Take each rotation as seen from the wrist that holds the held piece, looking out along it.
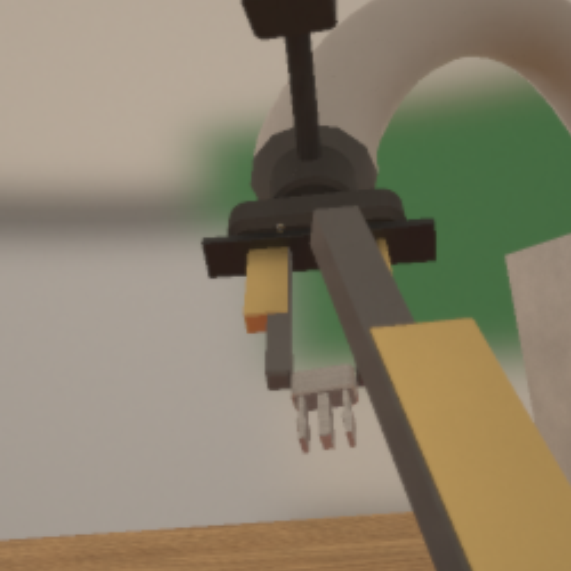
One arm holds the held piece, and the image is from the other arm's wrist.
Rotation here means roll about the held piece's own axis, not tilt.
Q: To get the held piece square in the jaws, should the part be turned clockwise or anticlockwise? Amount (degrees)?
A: anticlockwise, 8°

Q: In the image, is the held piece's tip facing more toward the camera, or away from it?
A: toward
